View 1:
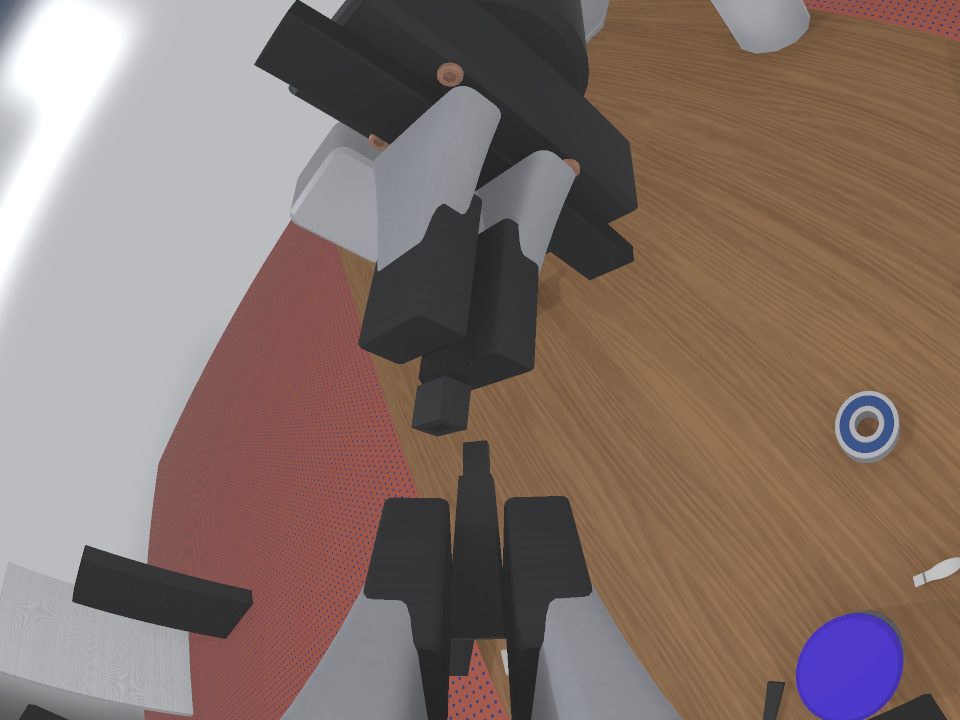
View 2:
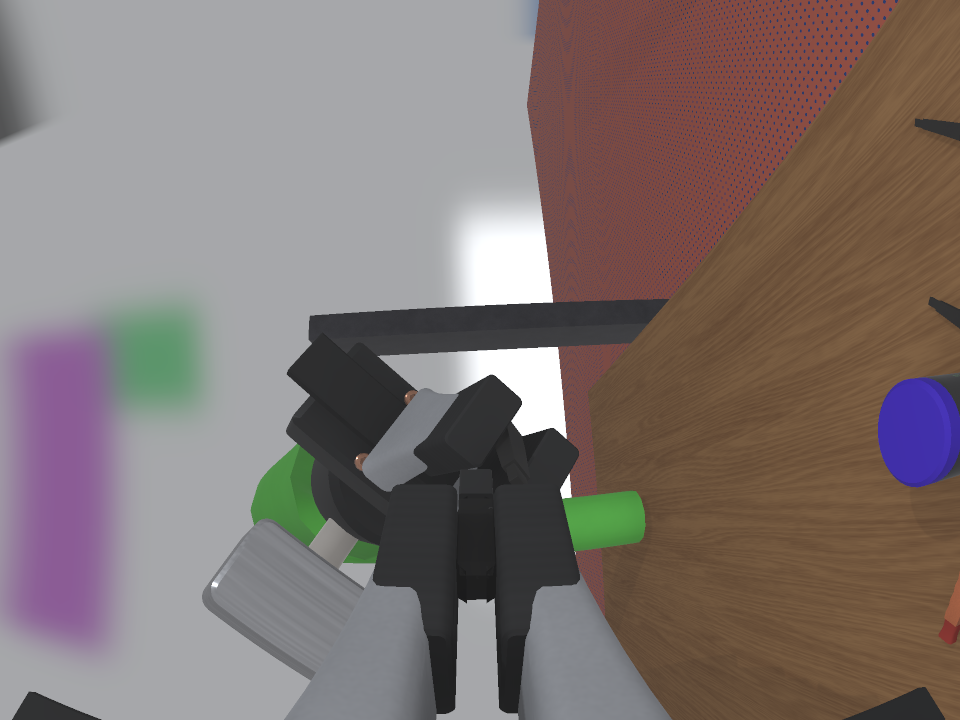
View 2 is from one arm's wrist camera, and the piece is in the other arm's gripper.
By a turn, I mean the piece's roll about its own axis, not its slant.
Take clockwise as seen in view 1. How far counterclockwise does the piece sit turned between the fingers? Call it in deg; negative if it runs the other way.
12
